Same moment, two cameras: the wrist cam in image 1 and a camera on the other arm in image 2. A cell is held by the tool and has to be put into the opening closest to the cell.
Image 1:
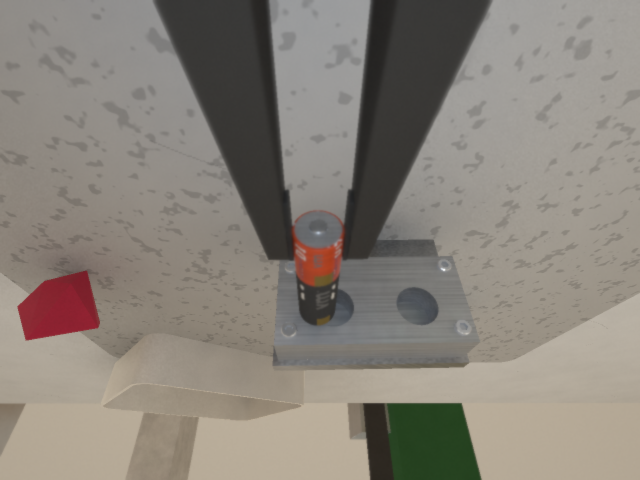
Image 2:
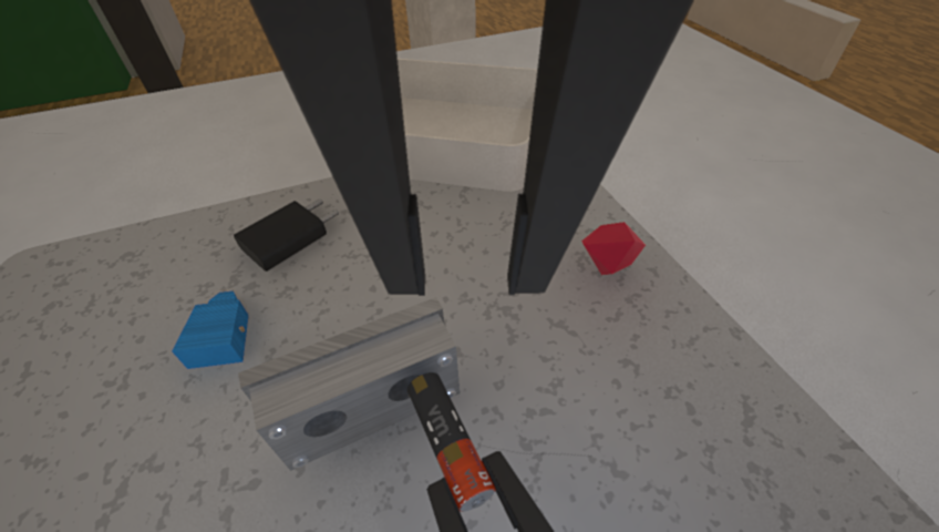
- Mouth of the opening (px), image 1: (333, 306)
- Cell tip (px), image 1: (317, 308)
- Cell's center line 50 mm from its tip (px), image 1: (318, 228)
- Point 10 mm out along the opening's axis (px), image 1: (334, 294)
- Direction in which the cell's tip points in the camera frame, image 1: [-0.01, 0.60, 0.80]
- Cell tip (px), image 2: (423, 383)
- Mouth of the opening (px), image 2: (407, 388)
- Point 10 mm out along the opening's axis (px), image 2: (416, 408)
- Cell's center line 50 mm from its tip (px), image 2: (477, 500)
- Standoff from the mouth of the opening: 1.6 mm
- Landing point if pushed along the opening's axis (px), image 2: (421, 379)
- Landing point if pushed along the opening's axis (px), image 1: (317, 310)
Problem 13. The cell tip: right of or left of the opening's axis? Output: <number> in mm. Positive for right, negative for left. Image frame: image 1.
-6.3
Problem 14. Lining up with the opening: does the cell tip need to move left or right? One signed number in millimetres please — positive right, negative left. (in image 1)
6.3
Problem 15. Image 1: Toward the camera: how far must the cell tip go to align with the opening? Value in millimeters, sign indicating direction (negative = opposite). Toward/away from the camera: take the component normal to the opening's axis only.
-2.1
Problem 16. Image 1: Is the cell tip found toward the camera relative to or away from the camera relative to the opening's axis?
Toward
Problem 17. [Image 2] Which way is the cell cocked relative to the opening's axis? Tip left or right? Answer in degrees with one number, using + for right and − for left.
0.0
